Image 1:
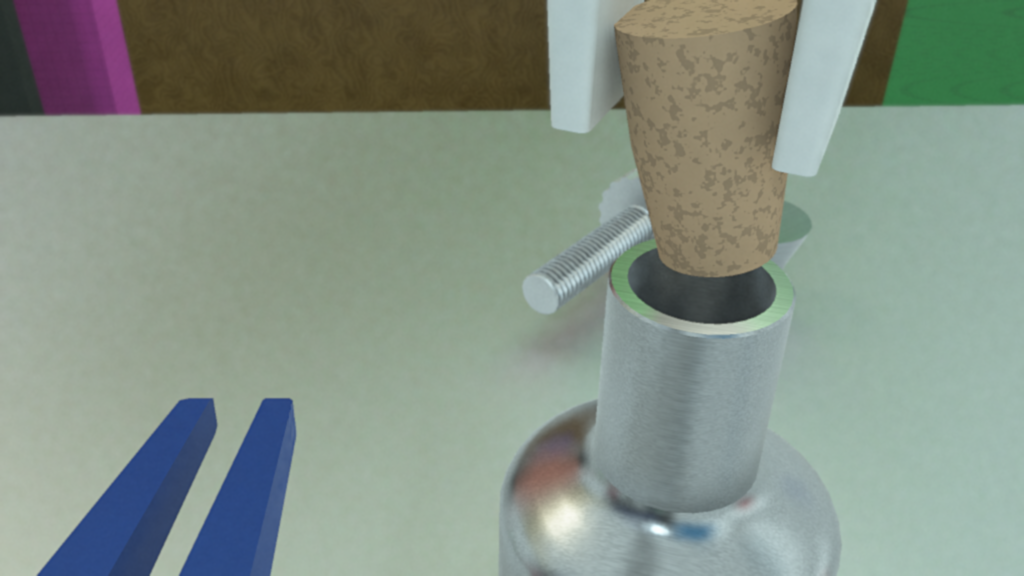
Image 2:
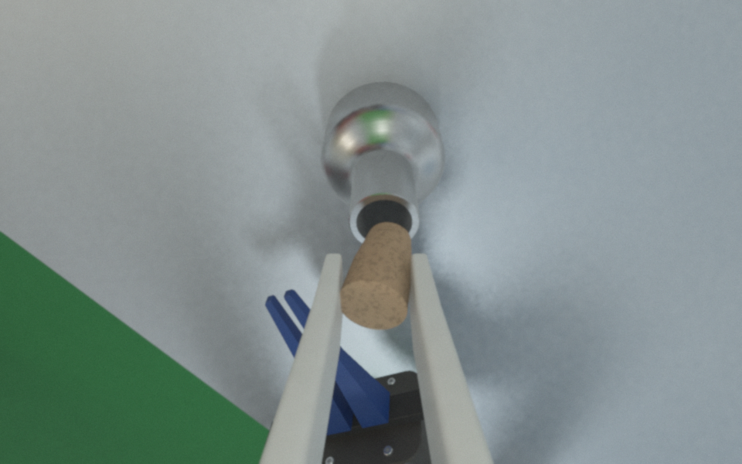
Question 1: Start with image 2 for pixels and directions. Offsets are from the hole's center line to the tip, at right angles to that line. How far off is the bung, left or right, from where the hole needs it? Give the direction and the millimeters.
2 mm right
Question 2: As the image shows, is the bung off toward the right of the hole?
Yes
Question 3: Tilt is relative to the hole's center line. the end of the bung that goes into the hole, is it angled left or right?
right
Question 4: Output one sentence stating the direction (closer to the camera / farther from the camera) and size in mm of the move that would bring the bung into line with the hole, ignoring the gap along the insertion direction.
Move it 2 mm closer to the camera.
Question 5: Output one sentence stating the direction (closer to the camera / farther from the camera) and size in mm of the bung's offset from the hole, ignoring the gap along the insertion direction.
The bung is 2 mm farther from the camera.
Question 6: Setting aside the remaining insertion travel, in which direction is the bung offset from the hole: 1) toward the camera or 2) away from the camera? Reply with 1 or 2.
2
